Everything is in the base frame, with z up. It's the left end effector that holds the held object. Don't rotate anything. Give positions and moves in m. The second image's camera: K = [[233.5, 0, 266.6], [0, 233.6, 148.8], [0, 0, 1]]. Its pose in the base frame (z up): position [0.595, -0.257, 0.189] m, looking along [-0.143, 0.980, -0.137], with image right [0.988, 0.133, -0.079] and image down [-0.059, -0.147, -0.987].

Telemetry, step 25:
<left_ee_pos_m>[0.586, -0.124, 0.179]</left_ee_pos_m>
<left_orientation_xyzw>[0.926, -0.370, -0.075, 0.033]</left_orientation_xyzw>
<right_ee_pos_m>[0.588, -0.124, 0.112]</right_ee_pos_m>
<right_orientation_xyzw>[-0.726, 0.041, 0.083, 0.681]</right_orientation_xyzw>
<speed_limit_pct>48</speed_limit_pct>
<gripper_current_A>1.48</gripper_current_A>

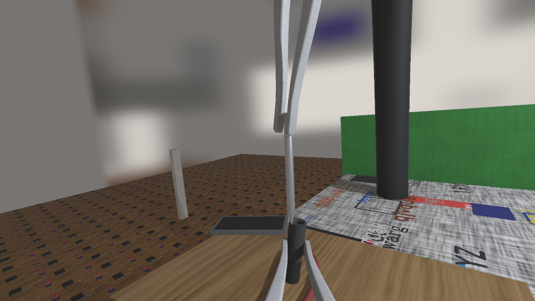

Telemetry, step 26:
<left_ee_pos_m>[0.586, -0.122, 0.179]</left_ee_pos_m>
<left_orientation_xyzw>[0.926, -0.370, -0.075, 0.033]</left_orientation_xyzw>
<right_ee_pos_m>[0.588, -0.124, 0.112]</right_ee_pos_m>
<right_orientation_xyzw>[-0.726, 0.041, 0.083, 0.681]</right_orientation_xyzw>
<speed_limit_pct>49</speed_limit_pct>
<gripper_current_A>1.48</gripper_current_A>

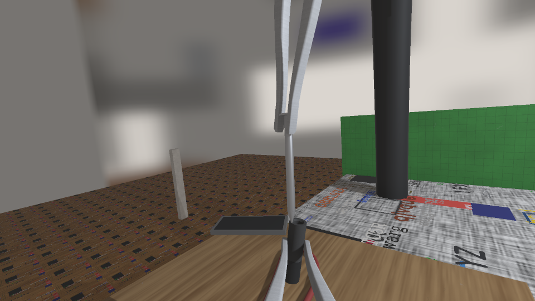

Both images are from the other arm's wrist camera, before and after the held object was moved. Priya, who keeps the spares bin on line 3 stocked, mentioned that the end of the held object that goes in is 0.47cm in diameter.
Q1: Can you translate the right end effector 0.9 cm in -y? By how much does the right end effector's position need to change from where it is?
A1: [0.000, -0.009, 0.000]
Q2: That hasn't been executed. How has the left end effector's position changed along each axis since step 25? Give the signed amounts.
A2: [0.000, 0.002, 0.000]
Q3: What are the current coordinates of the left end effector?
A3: [0.586, -0.122, 0.179]
